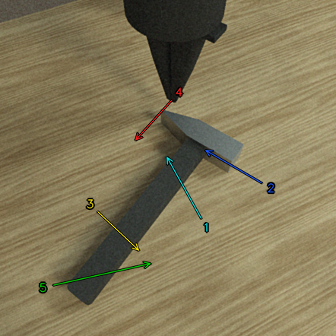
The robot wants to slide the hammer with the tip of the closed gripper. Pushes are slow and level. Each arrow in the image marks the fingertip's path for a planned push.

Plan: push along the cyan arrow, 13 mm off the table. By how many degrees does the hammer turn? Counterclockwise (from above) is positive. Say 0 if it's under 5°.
-35
